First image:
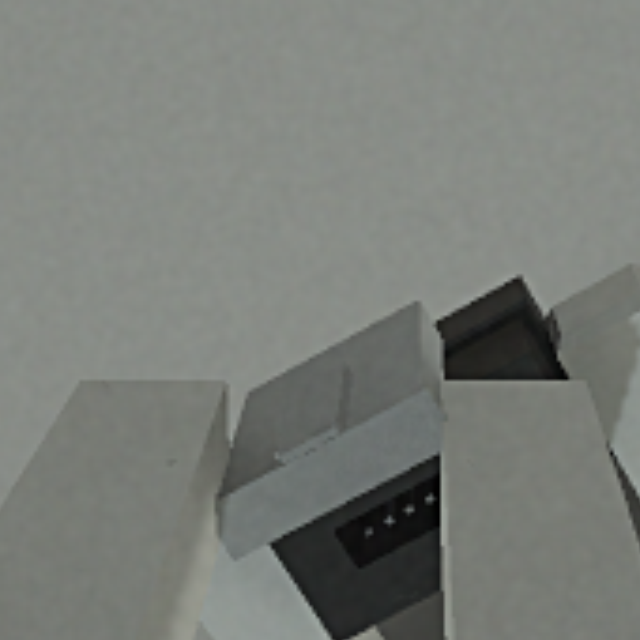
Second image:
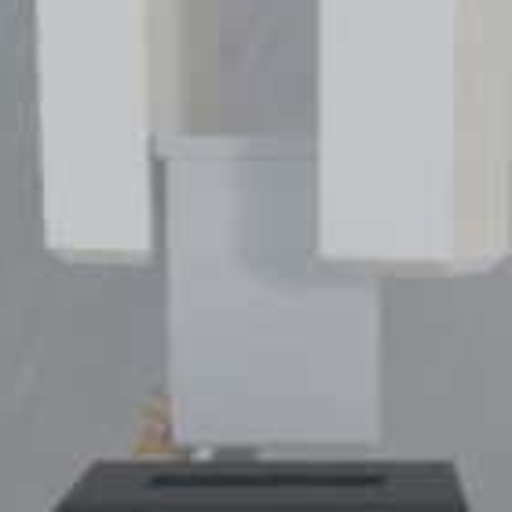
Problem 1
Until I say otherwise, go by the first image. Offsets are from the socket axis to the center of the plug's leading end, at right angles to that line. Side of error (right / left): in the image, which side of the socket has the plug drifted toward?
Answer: Left
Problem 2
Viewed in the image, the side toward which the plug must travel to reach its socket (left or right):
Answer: Right
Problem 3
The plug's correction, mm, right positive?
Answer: 10 mm
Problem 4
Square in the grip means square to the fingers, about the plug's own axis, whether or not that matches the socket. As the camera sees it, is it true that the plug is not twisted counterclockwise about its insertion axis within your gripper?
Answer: No
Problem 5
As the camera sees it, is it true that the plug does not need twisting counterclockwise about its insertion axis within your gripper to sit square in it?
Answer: Yes
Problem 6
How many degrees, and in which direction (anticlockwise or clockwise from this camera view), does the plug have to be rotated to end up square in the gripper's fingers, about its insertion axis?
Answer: 30°, clockwise
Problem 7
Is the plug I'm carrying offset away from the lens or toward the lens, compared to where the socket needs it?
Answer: It's offset toward the lens.
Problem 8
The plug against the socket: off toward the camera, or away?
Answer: toward the camera
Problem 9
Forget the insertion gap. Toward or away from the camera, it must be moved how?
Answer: Away from the camera
